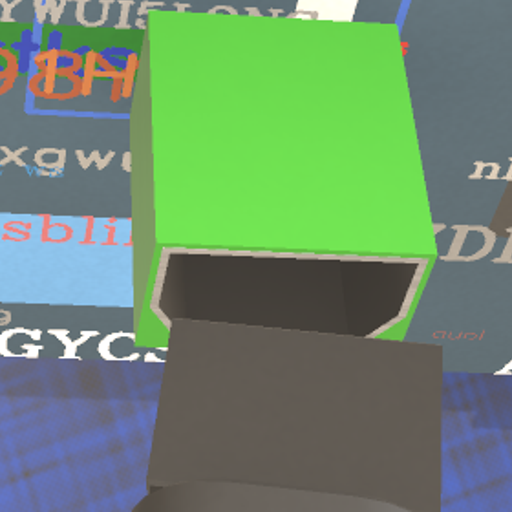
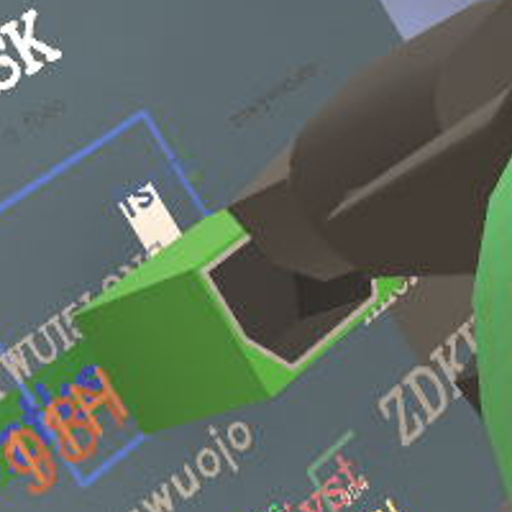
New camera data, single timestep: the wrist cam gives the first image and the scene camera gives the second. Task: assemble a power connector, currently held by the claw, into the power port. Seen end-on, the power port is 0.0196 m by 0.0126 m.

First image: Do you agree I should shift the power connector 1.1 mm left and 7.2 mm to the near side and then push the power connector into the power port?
No. That move goes the wrong way. Tilt the power connector's tail end 9.2° right and 5.8° to the far side, pivoting on its tip. Turn it 8.8° clockwise, as seen from its tail end. Move the power connector 1.1 mm left and 7.2 mm to the far side. Then push it straight in.
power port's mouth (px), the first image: (281, 301)
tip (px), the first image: (303, 379)
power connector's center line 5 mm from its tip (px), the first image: (298, 441)
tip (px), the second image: (325, 192)
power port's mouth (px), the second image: (301, 276)
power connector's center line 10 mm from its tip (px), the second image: (373, 169)
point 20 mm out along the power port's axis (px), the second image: (426, 231)
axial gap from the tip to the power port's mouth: 10.8 mm
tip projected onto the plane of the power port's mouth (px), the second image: (261, 218)
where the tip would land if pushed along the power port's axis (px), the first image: (290, 249)
